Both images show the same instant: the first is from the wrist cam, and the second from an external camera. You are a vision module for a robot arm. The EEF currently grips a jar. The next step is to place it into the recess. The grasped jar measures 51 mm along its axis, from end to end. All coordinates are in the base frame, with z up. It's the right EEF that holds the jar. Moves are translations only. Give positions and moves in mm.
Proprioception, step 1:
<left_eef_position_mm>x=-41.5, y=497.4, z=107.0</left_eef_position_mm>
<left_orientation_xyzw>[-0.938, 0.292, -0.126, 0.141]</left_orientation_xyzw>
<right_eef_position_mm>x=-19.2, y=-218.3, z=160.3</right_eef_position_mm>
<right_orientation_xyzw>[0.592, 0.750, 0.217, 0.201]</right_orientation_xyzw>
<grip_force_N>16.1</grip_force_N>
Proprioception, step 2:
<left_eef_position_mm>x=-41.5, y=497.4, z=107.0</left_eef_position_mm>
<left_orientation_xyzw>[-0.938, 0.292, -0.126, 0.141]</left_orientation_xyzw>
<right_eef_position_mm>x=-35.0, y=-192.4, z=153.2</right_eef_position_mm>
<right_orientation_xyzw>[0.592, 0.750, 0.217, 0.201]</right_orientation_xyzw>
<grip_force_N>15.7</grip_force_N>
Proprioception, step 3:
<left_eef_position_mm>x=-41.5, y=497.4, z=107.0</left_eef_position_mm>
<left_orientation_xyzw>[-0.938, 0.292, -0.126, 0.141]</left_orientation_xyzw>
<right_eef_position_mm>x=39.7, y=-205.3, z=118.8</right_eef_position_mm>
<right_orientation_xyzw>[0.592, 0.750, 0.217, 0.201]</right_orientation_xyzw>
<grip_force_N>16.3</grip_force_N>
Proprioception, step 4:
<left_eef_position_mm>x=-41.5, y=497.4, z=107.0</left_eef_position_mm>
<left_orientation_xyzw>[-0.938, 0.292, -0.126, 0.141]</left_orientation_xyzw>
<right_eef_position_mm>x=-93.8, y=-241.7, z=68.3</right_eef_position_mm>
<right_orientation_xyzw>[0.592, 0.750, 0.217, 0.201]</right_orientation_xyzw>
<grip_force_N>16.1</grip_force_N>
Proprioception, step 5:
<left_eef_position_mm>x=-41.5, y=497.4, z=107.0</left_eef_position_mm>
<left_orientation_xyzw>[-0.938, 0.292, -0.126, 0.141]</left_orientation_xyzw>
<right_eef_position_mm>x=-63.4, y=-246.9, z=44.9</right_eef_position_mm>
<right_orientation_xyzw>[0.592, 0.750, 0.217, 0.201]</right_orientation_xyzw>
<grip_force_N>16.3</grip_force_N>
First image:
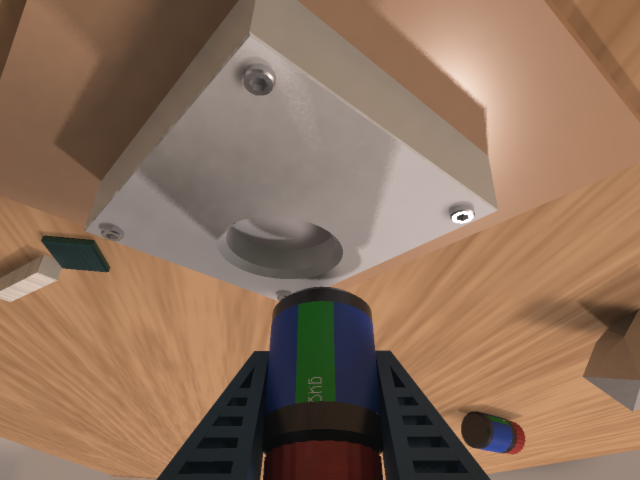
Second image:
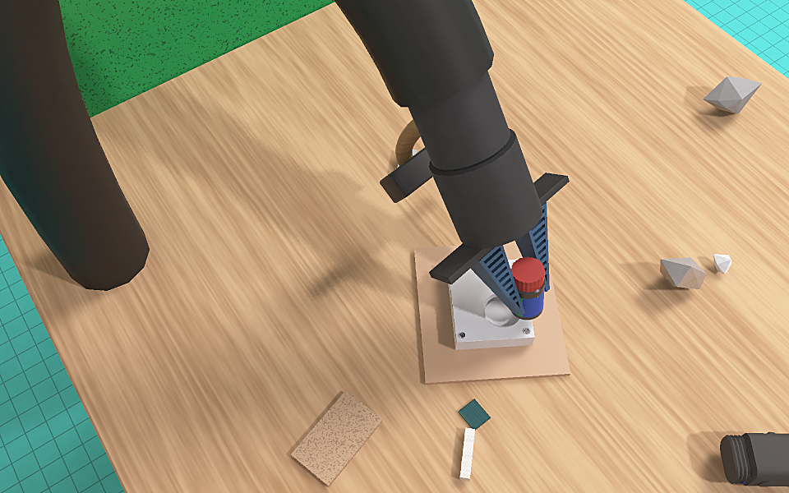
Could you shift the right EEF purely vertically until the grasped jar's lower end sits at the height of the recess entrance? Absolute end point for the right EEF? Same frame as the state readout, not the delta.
x=-63.4, y=-246.9, z=35.2
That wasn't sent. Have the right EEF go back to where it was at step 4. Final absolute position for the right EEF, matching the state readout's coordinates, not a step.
x=-93.8, y=-241.7, z=68.3
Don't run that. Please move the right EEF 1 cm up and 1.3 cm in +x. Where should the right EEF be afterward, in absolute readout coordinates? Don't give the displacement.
x=-50.4, y=-246.9, z=54.9
